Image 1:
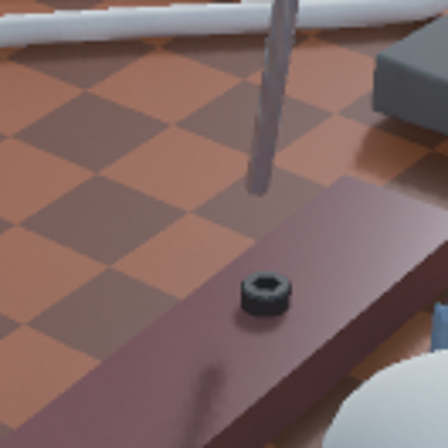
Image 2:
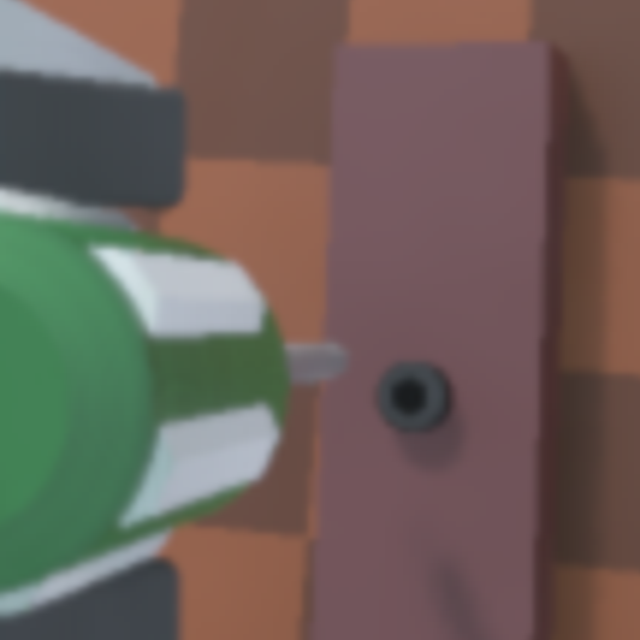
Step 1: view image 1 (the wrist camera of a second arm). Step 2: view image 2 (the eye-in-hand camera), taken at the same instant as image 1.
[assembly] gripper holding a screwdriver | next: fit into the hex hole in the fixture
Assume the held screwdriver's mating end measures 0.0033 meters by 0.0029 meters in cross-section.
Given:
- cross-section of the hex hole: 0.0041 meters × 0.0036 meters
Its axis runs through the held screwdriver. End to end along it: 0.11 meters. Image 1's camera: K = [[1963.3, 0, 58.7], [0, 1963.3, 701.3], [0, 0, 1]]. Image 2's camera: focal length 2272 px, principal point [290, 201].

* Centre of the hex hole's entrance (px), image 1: [266, 283]
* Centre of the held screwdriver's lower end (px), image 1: [256, 189]
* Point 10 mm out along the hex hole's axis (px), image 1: [268, 220]
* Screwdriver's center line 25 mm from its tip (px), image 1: [281, 30]
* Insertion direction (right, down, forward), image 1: [0.05, 0.70, 0.71]
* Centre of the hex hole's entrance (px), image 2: [409, 396]
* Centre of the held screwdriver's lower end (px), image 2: [332, 359]
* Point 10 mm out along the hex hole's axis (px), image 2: [378, 393]
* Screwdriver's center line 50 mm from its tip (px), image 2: [220, 372]
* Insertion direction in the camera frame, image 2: [0.33, 0.10, 0.94]
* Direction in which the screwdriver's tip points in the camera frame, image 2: [0.18, 0.05, 0.98]
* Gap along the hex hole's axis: 11.8 mm
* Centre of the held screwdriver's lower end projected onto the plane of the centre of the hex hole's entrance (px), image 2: [370, 364]
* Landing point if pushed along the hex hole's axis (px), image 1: [254, 264]
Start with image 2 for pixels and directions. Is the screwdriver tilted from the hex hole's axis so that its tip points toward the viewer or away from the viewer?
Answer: Away
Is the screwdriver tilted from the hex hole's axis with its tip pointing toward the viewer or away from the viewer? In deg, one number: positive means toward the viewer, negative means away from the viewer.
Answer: -9
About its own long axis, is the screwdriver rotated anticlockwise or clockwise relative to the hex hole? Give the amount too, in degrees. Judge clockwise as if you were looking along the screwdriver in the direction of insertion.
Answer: Unclear from this view: probably between 6° clockwise and 34° anticlockwise. A closer look or another angle would help.
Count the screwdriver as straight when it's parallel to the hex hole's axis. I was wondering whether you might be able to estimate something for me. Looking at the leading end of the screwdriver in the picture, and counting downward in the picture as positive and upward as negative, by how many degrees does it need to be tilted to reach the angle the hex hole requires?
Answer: +2°
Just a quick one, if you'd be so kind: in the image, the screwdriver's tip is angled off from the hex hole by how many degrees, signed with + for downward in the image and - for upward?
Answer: -2°
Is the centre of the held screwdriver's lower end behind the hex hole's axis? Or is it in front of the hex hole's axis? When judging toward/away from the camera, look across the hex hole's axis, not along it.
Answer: Behind
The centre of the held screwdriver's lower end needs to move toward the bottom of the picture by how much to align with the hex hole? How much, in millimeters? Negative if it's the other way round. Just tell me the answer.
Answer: +2.7
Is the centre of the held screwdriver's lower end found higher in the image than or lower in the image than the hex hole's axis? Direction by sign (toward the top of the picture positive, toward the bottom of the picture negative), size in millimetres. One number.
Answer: +2.7
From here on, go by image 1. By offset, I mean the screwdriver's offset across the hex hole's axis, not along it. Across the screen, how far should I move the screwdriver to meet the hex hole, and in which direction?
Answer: 1.7 mm to the right
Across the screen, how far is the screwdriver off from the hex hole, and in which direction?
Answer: 1.7 mm to the left
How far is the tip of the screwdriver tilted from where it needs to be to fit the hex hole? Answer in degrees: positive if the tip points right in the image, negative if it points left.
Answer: -6°
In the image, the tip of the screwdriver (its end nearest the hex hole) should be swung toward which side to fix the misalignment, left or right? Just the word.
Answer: right
